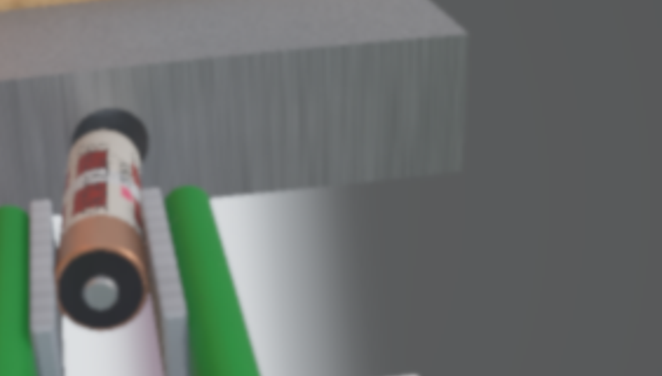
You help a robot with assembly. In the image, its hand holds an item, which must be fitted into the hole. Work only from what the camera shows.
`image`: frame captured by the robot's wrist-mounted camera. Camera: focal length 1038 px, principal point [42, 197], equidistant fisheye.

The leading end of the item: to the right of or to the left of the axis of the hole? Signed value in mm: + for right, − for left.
-1.4

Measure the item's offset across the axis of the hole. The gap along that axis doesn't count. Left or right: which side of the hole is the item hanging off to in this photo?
left

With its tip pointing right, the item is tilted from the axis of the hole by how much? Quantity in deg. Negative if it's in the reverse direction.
3

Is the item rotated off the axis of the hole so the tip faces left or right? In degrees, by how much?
Right, 3°

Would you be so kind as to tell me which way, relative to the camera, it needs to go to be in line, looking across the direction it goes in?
Toward the camera

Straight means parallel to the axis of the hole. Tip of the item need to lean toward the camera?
Yes

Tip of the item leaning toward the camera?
No

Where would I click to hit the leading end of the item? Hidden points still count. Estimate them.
[103, 164]

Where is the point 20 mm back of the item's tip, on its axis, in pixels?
[102, 212]

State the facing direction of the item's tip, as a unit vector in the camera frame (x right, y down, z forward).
[0.06, -0.34, 0.94]

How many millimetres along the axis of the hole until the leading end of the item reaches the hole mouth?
3.0 mm

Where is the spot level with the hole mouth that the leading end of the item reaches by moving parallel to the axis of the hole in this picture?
[102, 155]
